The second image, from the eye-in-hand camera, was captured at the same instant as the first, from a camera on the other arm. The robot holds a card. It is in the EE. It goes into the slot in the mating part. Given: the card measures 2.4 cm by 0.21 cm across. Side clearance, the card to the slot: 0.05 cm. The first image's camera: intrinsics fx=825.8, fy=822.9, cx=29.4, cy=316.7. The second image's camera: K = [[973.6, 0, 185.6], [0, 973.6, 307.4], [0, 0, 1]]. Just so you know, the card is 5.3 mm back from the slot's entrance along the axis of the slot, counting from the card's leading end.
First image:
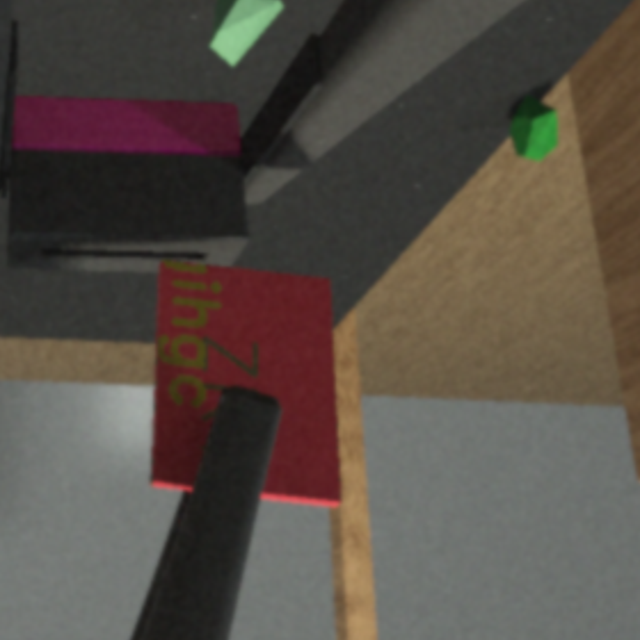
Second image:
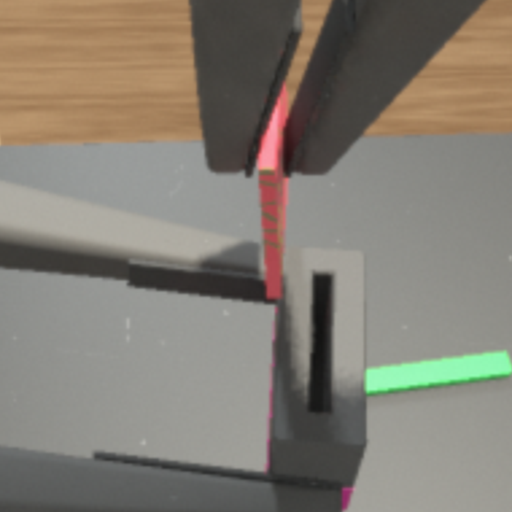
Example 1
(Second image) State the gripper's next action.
Swing the card's tail end 4° to the right and 6° away from the viewer, pivoting on its leading end. Shift the card 9 mm to the right and 15 mm toward the viewer. Then push it straight in.
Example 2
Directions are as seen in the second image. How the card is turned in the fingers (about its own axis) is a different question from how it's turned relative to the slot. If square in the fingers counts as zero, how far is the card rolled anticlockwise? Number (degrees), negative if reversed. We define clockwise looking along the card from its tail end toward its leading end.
-7
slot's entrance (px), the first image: (123, 255)
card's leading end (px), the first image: (243, 271)
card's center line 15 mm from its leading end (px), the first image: (244, 369)
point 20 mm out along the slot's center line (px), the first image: (127, 382)
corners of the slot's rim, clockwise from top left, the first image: (41, 249), (207, 253), (202, 261), (40, 257)
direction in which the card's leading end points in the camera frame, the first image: [0.10, -0.91, 0.40]
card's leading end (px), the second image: (278, 231)
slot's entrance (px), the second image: (321, 339)
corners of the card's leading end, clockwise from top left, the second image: (275, 169), (288, 170), (281, 298), (267, 298)
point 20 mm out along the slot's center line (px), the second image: (336, 258)
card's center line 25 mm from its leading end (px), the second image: (273, 128)
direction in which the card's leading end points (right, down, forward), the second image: [0.11, 0.49, 0.87]
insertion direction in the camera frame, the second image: [0.02, 0.56, 0.83]
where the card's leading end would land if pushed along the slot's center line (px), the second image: (276, 252)
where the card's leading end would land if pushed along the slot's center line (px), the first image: (240, 237)
